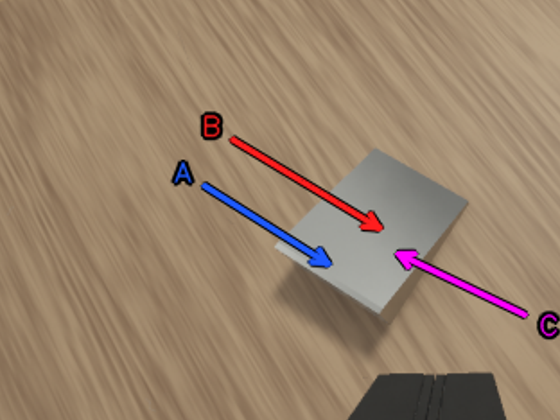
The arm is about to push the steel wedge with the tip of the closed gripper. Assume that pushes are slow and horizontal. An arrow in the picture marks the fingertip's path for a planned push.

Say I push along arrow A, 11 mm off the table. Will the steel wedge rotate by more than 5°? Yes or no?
Yes
